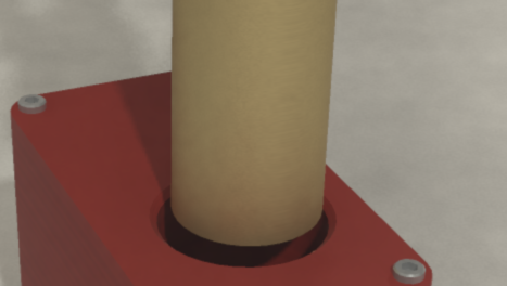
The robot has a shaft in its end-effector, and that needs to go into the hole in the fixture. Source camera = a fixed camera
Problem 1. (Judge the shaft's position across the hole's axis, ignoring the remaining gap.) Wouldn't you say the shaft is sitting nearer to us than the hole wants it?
No

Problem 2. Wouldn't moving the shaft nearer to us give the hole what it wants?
Yes

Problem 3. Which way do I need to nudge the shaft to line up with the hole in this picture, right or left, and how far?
Left, 1 mm
